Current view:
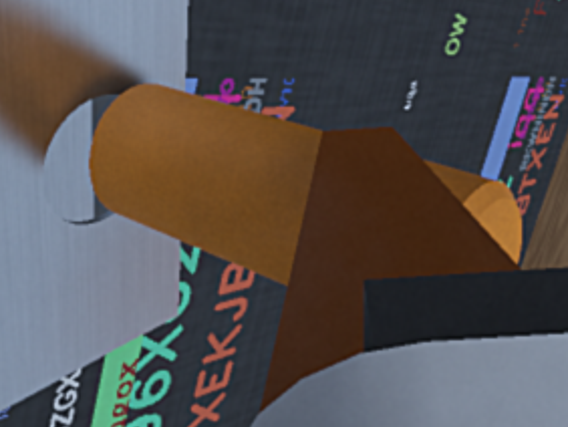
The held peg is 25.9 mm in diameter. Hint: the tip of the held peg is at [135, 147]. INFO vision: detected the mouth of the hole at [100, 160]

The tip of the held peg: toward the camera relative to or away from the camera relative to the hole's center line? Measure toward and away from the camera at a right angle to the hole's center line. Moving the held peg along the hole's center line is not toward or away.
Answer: Away
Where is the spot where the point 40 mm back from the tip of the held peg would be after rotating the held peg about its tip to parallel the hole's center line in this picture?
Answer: [293, 230]
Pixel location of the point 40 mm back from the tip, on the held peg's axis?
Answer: [299, 205]
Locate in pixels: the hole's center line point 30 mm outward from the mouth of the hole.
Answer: [212, 221]
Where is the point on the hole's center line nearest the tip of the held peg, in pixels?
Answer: [111, 166]
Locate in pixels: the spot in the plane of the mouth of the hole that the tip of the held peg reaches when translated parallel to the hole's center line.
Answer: [125, 142]
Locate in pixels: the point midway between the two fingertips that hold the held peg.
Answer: [358, 213]
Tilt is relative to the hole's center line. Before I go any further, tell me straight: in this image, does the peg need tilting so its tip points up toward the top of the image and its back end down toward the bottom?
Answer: Yes
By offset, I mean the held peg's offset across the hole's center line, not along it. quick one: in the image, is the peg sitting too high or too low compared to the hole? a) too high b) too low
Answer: a
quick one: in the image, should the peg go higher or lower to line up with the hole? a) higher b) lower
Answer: b
